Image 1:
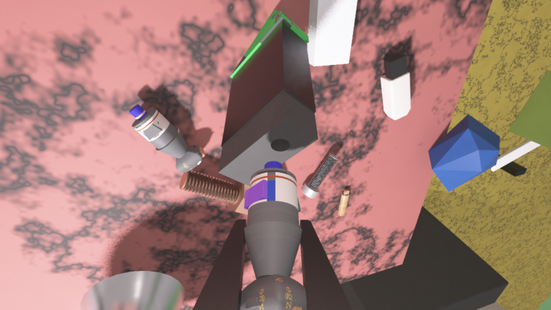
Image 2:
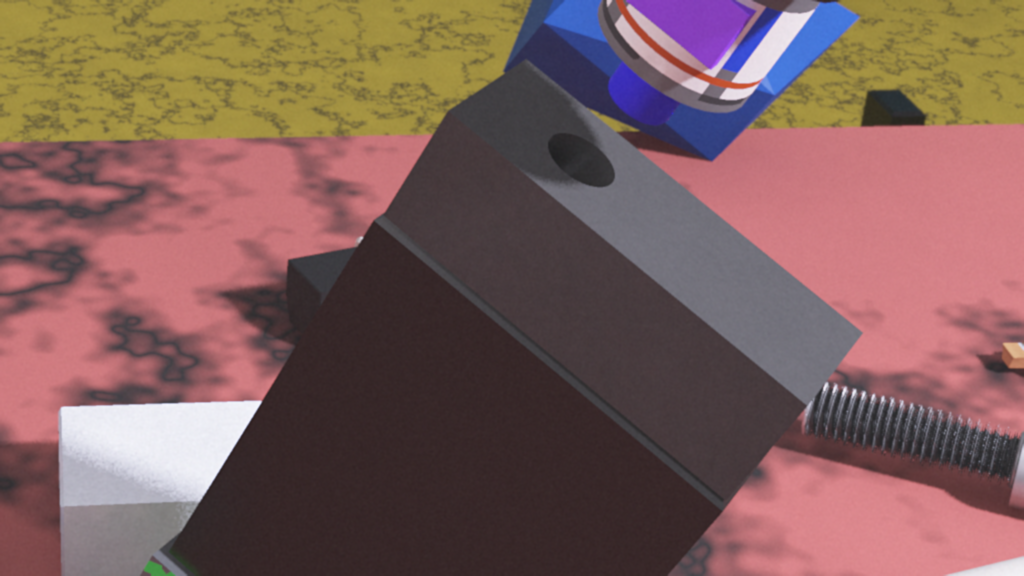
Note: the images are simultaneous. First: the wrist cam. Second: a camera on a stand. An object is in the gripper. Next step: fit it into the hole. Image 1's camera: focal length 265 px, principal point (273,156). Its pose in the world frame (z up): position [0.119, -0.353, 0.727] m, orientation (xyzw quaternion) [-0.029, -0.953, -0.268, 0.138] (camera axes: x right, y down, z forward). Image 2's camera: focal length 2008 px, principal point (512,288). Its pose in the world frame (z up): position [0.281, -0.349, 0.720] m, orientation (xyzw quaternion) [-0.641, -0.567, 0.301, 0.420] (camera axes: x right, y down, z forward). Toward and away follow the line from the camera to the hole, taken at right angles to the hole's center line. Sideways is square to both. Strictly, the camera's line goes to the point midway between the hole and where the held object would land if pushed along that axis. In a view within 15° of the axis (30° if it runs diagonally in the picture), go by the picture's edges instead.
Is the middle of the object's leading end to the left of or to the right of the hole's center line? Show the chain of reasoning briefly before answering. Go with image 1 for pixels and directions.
Tip at (273,166), hole at (280,145)
Gap along the axis ≈ 11.3 mm
Pushed straight in, it lands at (273,145)
Its miss has a component of 6.9 px to the left
Scale that way ≈ 2.31 px/mm
Offset = 6.9 / 2.31 = 3.0 mm
Answer: left
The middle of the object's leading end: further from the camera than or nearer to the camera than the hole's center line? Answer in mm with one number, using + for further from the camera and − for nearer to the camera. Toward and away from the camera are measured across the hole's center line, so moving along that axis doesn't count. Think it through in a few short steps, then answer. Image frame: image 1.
Image 1: tip at (273,166), hole at (280,145)
Image 2: tip at (637,101), hole at (581,159)
Let g be the gap along the axis, d the offset away from image 1's camera, and s the offset to the right in image 1
s ≈ -3.0 mm
In image 1 it looks 8.4 mm out along the axis: 0.76 g + 0.65 d + 0.01 s = 8.4
In image 2 it looks 1.4 mm across the axis (right is positive): 0.84 d - 0.54 s = 1.4
Solving: g = 11.3 mm, d = -0.3 mm
Answer: -0.3
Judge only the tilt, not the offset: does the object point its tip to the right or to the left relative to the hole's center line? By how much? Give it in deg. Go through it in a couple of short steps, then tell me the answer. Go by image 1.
Tip at (273,166)
30 mm back along its center line: (273,238)
If it were straight, that would be at (273,238)
The difference has a component of 0.1 px to the left
At about 2.97 px/mm, that's 0.1 / 2.97 = 0.0 mm
Its rear end leans asin(0.0 / 30) = 0° that way
Answer: 0°
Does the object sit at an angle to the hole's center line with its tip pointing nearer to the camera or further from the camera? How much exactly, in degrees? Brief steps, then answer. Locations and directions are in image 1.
Tip at (273,166)
30 mm back along its center line: (273,238)
If it were straight, that would be at (273,238)
The difference has a component of 0.5 px further from the camera
At about 1.13 px/mm, that's 0.5 / 1.13 = 0.4 mm
Its rear end leans asin(0.4 / 30) = 1° that way, so its tip points nearer to the camera
Answer: nearer, 1°
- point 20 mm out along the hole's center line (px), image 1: (281,184)
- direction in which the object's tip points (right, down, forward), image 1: [0.01, -0.79, 0.61]
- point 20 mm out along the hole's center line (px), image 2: (675,23)
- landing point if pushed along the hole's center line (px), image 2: (584,177)
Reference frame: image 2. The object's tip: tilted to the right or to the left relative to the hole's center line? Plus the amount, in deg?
left, 1°
